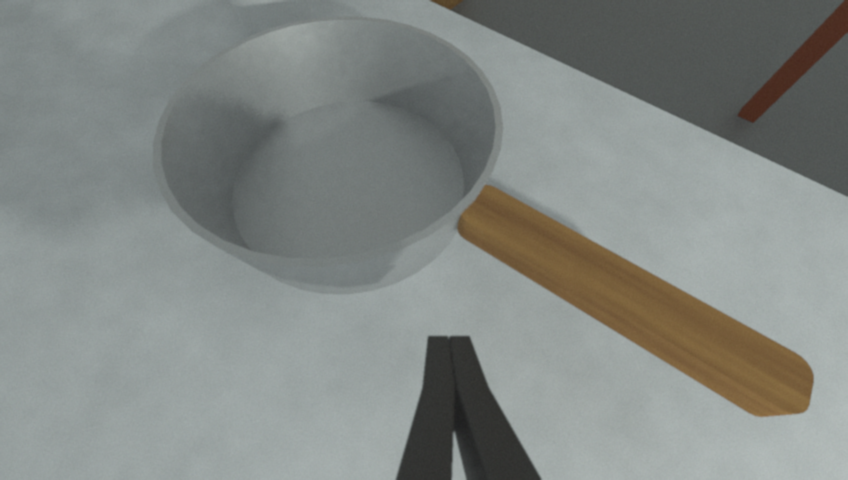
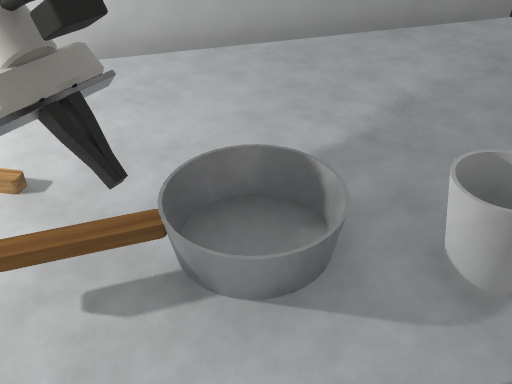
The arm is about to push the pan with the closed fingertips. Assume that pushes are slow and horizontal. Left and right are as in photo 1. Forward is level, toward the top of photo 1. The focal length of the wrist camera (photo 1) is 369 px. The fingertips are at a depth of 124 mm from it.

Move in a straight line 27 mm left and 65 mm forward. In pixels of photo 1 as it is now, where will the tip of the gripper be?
(378, 198)

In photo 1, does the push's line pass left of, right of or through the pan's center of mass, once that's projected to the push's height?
Through it

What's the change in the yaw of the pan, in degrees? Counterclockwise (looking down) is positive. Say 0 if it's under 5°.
0

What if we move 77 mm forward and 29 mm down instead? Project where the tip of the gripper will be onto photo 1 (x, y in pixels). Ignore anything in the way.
(439, 212)

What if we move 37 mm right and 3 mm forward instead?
(557, 347)

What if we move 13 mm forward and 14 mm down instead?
(444, 329)

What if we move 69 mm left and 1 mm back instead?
(242, 359)
